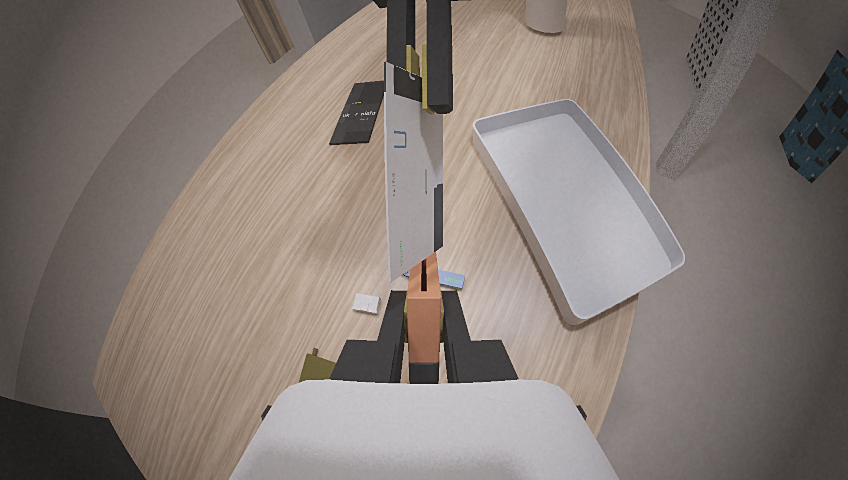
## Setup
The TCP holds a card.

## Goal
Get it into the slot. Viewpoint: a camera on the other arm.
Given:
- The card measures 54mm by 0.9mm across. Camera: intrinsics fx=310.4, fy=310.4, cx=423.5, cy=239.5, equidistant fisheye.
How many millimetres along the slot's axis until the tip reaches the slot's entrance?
9.0 mm
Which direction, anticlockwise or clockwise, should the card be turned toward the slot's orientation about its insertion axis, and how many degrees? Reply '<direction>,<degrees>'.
anticlockwise,26
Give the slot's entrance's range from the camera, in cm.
16.4 cm
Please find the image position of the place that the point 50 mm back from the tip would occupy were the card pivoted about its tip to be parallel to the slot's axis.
[419, 154]
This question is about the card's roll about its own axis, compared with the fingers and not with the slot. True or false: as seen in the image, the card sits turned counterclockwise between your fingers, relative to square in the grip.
False
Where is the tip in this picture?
[420, 262]
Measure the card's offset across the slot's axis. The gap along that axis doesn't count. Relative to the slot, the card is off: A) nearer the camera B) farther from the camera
A
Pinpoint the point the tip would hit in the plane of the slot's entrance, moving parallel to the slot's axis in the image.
[420, 279]
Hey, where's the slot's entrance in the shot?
[424, 268]
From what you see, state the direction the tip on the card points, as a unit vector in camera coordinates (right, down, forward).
[0.01, 0.96, 0.27]
